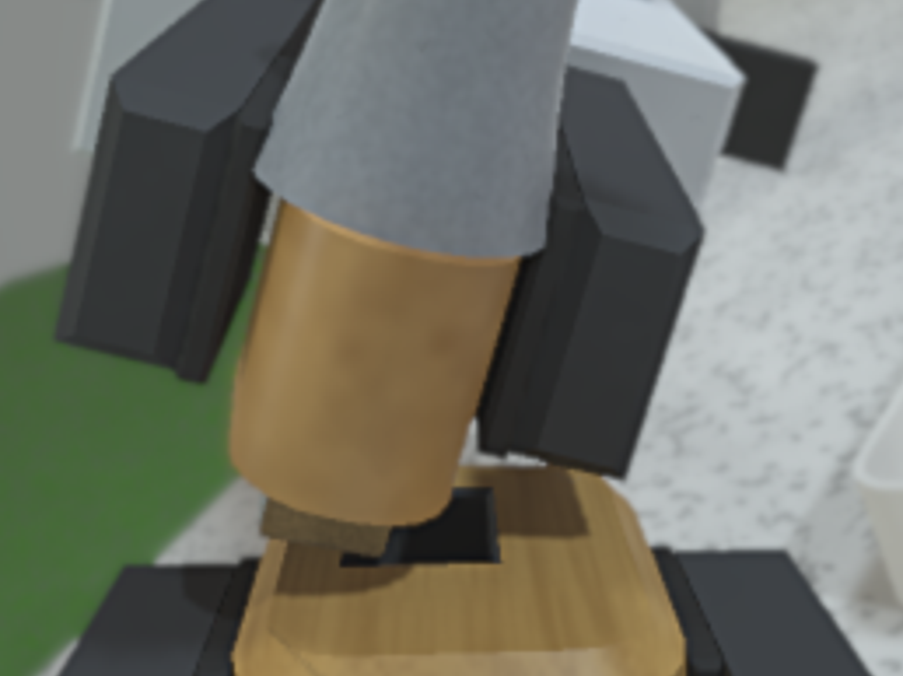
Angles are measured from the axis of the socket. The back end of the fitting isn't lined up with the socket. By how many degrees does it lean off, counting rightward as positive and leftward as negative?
+15°

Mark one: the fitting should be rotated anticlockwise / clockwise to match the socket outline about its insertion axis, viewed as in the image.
clockwise

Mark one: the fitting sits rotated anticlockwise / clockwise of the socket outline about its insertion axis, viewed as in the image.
anticlockwise

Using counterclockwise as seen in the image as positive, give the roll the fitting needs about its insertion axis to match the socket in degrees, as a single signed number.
-7

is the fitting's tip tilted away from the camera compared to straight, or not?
yes

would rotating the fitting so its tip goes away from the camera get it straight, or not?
no

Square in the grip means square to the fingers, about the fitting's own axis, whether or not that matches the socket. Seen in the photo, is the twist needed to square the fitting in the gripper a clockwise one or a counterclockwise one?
It's a clockwise twist.

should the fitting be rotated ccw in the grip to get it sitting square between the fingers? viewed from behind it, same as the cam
no

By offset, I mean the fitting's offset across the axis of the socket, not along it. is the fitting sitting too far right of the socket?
no

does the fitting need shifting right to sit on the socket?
yes

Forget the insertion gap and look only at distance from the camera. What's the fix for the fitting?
Move it away from the camera.
